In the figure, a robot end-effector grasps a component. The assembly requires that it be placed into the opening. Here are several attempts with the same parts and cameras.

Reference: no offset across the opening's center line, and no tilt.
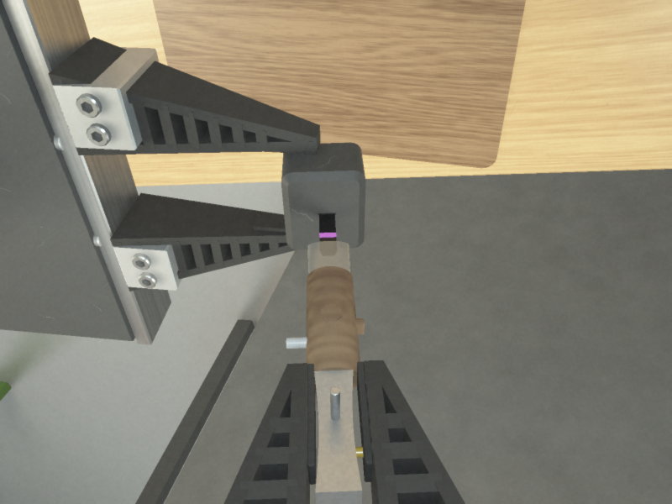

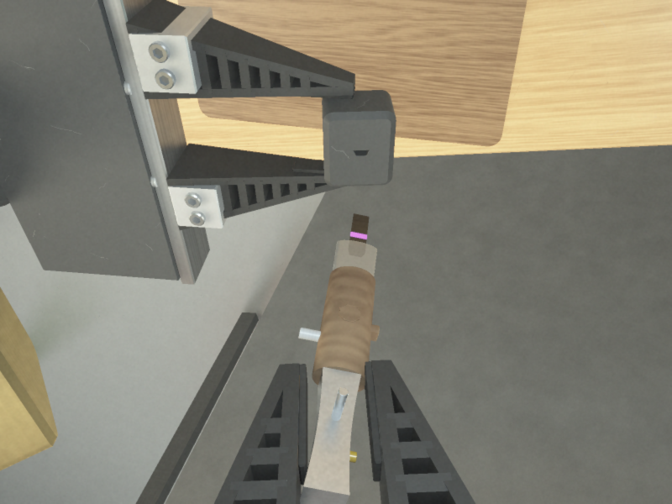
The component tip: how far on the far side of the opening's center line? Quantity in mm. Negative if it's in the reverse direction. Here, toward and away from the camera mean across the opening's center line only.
1.4

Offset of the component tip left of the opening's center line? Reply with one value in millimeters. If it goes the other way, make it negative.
2.5

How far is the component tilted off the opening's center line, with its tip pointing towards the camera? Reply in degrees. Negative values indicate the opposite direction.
-1

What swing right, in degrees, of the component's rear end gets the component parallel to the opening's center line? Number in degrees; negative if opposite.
9

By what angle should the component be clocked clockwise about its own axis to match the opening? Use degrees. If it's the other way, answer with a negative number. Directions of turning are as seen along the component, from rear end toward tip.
-10
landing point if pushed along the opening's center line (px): x=353, y=158

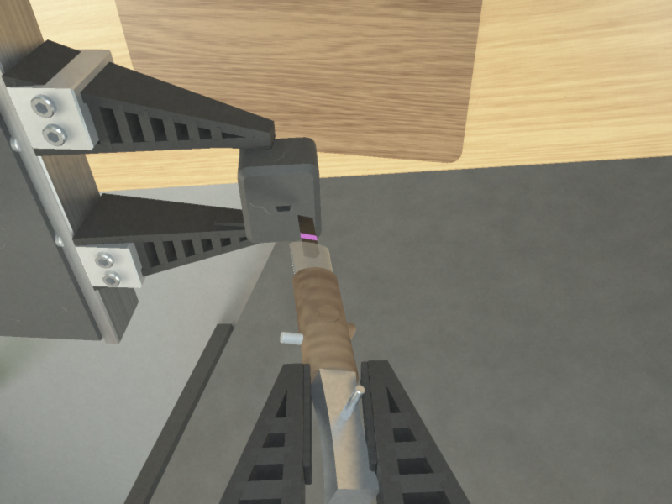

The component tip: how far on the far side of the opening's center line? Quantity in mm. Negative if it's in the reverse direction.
-1.1

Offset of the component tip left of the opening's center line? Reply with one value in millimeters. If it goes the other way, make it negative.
-5.5

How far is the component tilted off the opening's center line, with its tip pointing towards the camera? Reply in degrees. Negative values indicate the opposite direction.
0

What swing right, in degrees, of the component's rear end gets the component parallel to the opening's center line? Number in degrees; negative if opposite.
-3

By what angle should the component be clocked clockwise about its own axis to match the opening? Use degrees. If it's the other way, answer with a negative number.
-20
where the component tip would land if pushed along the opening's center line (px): x=303, y=204

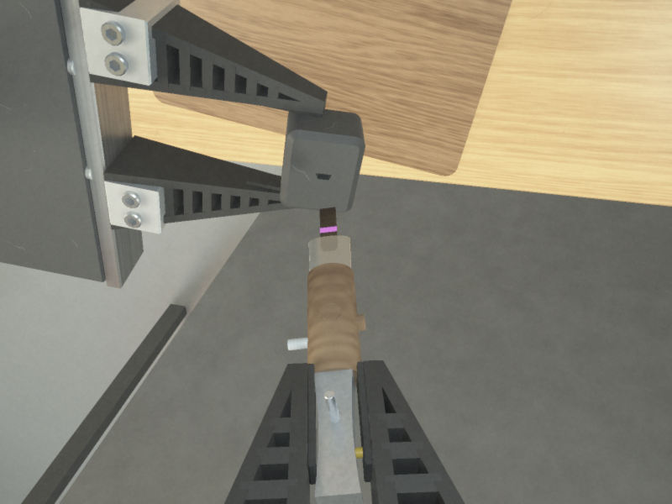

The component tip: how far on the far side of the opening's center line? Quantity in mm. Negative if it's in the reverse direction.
0.6

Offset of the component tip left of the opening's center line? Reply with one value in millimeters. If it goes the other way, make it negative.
-0.9

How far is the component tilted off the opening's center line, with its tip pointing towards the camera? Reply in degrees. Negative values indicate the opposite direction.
2

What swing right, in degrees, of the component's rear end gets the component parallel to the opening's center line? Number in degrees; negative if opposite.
0

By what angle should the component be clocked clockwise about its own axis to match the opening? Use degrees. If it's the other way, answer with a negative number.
16
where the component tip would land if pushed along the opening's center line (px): x=326, y=178

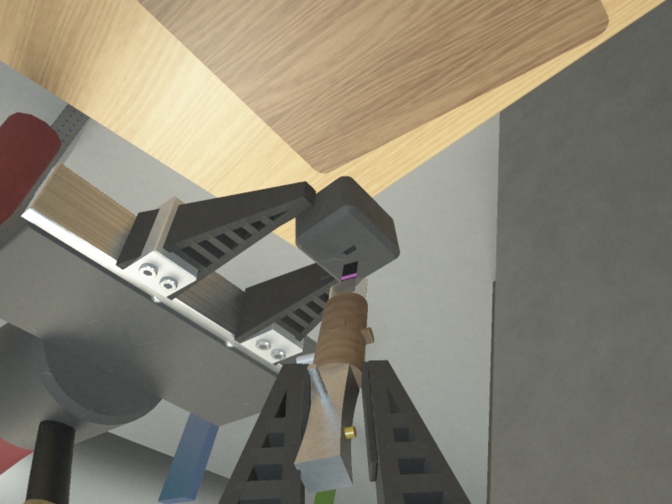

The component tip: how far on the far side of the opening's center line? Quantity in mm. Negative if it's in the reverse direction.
0.1

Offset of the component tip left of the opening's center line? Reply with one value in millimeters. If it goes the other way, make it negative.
0.0

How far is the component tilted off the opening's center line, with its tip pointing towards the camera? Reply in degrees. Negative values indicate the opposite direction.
-19

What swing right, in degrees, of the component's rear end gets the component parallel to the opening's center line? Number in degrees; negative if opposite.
6

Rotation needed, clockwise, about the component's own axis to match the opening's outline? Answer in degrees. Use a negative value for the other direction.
-20
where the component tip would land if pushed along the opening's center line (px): x=350, y=251

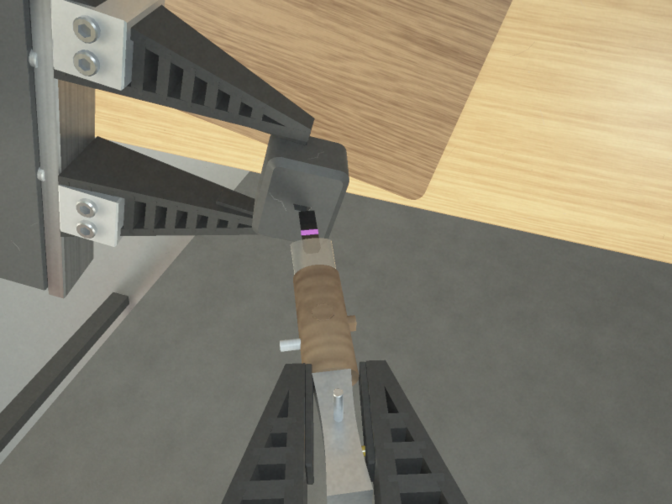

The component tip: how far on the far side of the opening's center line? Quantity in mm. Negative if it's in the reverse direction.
0.4

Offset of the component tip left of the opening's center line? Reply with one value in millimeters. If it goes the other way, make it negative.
-1.4

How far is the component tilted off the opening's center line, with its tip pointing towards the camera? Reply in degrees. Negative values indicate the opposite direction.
1

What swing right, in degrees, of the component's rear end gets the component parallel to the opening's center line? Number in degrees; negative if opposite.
-6

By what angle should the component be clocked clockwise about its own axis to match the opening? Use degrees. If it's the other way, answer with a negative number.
17
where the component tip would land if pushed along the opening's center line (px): x=306, y=209
